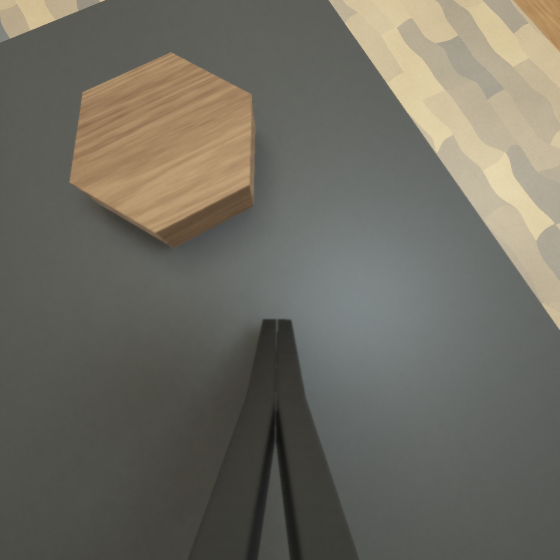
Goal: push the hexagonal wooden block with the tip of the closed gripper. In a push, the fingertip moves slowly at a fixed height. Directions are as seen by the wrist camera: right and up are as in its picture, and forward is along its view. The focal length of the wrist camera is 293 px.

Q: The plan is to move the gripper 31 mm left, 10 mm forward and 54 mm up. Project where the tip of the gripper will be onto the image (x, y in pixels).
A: (185, 173)

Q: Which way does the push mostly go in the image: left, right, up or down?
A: up

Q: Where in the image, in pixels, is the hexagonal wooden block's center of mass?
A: (172, 152)

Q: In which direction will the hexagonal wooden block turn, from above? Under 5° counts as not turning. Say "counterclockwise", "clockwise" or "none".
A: none
